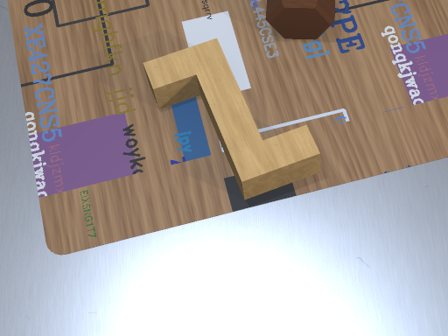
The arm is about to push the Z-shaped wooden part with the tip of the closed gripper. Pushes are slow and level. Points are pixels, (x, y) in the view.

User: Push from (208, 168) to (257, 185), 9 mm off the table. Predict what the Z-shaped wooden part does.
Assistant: It slides, and turns counterclockwise by about 10° (seen from above).
